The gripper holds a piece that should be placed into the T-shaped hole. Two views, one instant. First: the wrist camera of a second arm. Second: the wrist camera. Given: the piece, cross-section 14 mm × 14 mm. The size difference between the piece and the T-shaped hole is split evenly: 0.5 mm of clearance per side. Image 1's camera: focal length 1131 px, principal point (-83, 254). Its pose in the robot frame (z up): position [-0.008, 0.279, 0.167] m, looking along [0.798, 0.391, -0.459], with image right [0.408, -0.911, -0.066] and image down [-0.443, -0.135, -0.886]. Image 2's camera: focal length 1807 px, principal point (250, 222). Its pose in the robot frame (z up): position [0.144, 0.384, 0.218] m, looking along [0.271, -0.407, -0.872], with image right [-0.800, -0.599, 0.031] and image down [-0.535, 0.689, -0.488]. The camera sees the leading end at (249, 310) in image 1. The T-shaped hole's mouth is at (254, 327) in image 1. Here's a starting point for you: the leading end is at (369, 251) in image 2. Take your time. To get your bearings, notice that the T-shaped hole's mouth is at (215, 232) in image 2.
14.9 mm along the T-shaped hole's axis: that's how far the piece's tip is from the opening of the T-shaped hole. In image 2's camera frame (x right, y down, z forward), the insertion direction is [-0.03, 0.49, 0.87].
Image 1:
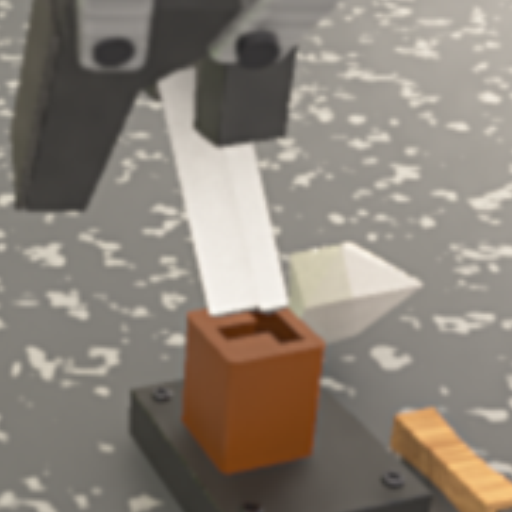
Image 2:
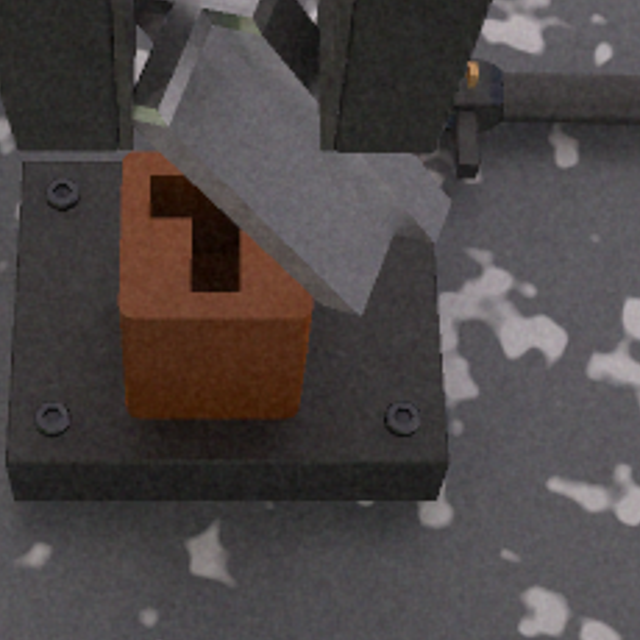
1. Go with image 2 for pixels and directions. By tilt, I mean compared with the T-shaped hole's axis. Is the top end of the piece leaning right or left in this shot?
Left.

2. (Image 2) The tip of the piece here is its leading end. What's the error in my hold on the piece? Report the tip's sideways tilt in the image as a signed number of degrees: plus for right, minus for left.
24°

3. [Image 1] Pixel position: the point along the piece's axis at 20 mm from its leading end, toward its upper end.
(226, 206)

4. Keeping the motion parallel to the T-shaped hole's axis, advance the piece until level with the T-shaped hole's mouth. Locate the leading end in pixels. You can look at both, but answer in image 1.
(243, 376)

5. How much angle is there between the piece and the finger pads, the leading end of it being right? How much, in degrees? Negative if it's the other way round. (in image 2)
25

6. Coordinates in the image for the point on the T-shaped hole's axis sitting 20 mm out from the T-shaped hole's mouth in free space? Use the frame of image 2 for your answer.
(218, 138)

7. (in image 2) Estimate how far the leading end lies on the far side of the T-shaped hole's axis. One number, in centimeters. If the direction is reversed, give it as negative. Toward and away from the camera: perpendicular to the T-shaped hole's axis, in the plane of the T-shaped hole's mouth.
-0.86

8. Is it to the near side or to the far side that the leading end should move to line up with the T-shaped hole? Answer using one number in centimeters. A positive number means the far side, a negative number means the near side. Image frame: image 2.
0.86

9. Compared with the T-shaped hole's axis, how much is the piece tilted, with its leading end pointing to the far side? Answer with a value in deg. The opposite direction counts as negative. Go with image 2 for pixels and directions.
8

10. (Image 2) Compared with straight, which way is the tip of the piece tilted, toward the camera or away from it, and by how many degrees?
Away from the camera, 8°

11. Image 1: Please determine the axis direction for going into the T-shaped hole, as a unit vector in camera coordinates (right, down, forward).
[0.07, 0.89, 0.46]

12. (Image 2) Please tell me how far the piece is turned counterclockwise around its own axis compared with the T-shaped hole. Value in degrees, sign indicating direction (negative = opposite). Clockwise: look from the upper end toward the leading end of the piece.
-25

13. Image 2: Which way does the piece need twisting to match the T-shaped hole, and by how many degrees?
Counterclockwise, 25°

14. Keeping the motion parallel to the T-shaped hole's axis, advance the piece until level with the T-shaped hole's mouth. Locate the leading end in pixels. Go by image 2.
(357, 316)
